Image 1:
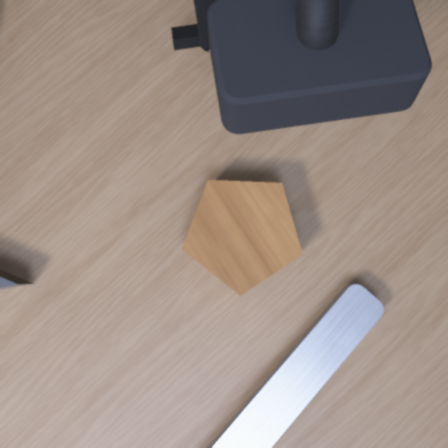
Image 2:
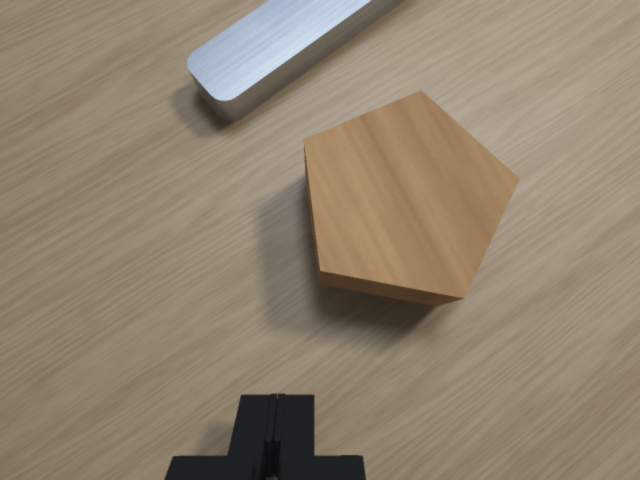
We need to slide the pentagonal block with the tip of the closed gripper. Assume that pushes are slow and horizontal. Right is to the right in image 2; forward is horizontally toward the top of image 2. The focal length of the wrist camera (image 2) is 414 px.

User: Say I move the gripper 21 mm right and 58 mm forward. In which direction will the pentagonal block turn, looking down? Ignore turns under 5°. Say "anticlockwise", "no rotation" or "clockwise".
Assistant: clockwise

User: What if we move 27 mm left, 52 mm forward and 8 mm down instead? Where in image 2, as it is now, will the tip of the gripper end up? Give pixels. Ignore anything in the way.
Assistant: [206, 243]
